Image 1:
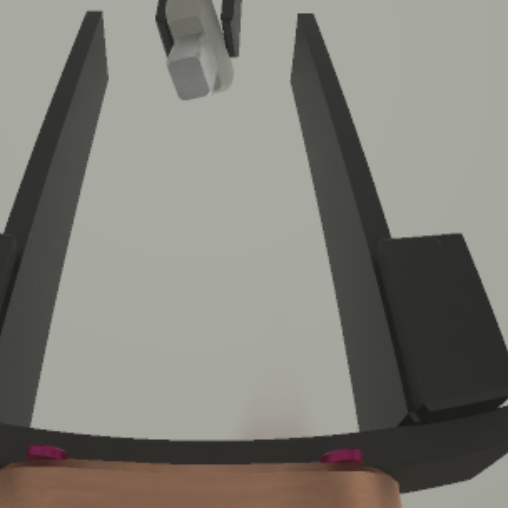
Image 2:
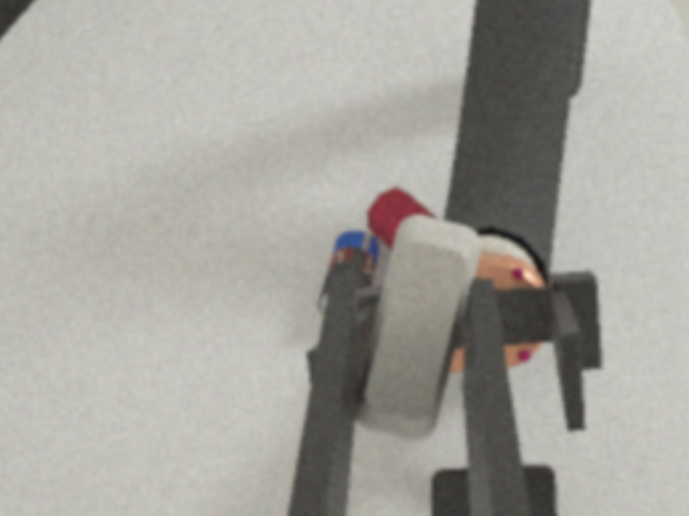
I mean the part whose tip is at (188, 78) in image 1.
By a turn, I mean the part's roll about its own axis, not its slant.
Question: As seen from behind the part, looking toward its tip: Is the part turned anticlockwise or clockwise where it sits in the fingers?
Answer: clockwise

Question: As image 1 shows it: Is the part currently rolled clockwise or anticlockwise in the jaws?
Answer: anticlockwise

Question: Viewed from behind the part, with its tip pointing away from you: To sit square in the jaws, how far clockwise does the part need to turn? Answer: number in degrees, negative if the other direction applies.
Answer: -13

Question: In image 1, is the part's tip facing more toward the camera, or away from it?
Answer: toward

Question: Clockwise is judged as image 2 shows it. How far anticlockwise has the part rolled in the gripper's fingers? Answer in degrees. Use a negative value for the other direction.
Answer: -13
